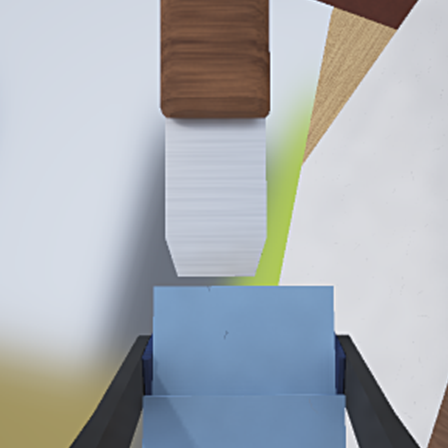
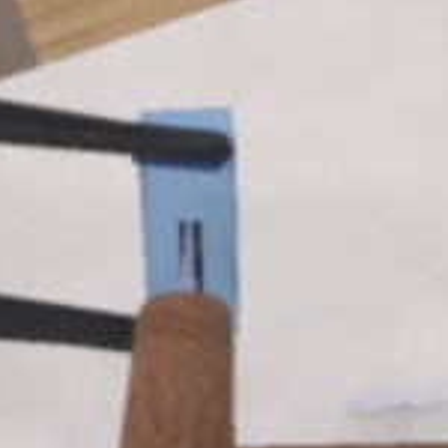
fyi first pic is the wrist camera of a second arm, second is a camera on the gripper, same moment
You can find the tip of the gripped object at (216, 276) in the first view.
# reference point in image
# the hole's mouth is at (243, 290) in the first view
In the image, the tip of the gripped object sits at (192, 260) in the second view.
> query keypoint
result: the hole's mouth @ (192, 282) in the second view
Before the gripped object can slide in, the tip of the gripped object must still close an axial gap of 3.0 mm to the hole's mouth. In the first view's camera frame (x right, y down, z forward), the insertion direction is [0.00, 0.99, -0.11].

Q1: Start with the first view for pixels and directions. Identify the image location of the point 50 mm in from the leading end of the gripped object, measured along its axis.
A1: (215, 38)
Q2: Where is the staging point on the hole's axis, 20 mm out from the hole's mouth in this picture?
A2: (243, 194)
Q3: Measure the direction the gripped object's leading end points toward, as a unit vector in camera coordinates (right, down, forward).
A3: [0.01, 1.00, -0.07]
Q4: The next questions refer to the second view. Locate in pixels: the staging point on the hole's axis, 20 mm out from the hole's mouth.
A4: (194, 336)
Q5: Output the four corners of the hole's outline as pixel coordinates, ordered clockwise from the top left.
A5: (178, 221), (201, 220), (205, 340), (183, 341)
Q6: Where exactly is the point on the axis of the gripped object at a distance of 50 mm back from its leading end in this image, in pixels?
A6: (183, 416)
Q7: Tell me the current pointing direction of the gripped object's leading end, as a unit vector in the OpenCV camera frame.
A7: [0.03, -0.47, 0.88]
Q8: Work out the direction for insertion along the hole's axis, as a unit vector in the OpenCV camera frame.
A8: [-0.01, -0.47, 0.88]
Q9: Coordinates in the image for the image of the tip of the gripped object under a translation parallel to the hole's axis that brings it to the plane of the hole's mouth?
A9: (192, 253)
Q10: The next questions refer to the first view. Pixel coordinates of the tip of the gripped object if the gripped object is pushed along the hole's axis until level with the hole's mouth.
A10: (216, 290)
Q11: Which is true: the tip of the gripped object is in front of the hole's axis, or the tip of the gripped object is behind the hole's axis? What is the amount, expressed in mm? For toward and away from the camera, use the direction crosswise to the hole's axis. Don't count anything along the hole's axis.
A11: 0 mm
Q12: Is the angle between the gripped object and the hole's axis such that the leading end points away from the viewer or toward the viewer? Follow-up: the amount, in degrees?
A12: away, 3 deg
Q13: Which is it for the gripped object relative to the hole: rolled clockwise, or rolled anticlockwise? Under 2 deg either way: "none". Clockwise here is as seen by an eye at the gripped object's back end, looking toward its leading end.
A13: none
